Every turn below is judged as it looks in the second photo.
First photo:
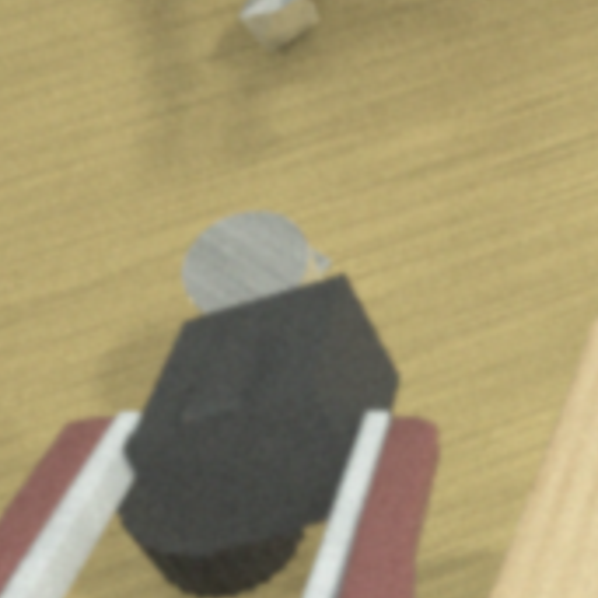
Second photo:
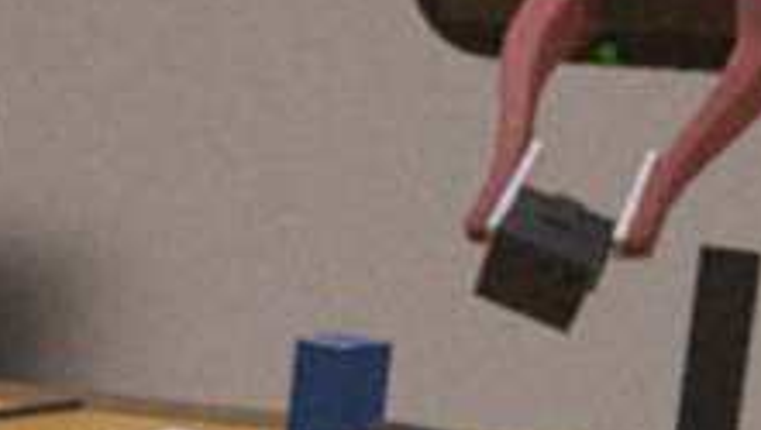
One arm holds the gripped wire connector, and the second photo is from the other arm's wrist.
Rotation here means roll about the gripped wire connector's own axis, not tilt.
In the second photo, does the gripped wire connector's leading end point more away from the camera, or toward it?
Toward
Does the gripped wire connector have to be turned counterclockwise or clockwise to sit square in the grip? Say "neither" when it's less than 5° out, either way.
Counterclockwise
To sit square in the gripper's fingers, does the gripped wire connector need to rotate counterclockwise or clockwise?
Counterclockwise
